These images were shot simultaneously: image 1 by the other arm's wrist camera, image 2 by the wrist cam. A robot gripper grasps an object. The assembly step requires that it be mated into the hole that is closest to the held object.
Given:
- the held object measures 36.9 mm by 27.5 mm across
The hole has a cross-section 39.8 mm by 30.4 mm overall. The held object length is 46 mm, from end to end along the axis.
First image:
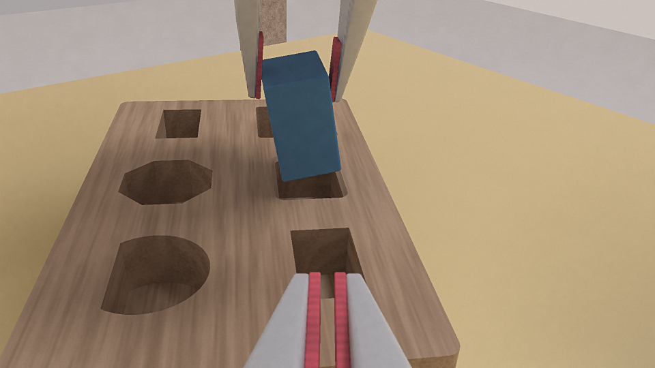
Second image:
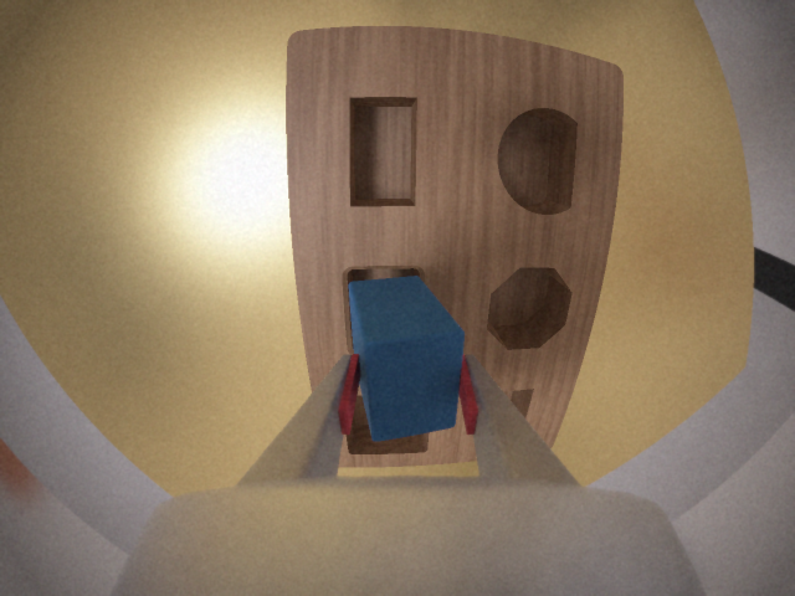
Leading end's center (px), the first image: (307, 158)
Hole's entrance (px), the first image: (307, 175)
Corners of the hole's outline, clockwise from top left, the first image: (274, 158), (331, 156), (344, 195), (279, 198)
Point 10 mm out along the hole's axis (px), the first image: (307, 157)
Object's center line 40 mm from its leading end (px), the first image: (293, 80)
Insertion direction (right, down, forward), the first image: [-0.04, 0.86, 0.50]
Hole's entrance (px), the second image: (384, 314)
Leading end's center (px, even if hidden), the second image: (385, 321)
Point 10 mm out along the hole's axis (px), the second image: (384, 325)
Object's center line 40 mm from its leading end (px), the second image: (410, 380)
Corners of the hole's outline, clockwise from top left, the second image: (346, 271), (420, 269), (418, 352), (351, 353)
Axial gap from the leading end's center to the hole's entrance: 11 mm
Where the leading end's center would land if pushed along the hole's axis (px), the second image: (385, 309)
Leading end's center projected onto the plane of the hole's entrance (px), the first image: (306, 177)

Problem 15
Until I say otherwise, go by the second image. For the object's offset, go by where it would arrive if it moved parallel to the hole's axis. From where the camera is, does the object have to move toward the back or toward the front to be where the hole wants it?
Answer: back

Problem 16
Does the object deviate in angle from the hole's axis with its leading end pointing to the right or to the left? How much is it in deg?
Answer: Left, 10°

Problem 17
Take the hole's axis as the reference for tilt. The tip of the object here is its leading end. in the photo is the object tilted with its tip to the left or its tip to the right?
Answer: left

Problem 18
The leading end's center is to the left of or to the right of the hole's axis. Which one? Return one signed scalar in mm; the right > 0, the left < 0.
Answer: +1

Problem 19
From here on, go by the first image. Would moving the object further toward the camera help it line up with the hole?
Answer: No

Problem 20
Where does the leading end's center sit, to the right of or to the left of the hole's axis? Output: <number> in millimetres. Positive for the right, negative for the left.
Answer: 0
